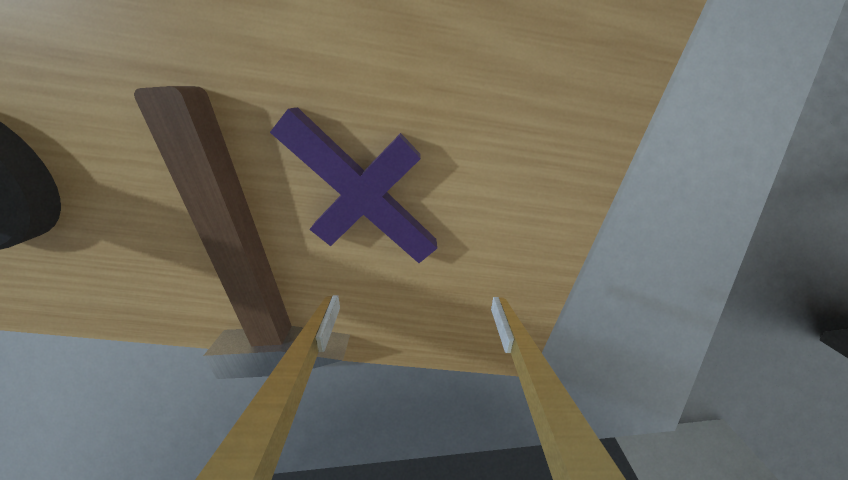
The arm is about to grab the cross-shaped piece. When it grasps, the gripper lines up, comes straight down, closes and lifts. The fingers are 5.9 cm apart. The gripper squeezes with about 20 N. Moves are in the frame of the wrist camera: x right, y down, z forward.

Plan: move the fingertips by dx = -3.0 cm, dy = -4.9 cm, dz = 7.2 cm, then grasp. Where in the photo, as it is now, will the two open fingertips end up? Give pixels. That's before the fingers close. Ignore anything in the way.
(324, 200) and (417, 202)

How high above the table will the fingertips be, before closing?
0.4 cm

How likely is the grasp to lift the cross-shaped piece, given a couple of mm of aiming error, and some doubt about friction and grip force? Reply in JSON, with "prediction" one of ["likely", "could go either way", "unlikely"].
{"prediction": "likely"}

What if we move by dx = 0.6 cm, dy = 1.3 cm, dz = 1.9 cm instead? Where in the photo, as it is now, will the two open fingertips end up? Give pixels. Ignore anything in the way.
(365, 320) and (494, 321)

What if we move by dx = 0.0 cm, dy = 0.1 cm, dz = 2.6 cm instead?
(355, 292) and (479, 293)

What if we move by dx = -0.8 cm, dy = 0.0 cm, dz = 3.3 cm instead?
(343, 287) and (460, 288)

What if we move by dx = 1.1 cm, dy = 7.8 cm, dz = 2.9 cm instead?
(380, 449) and (501, 449)

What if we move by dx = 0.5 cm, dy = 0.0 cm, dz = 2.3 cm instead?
(364, 290) and (490, 292)

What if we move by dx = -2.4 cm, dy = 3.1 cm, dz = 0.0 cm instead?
(278, 381) and (431, 382)
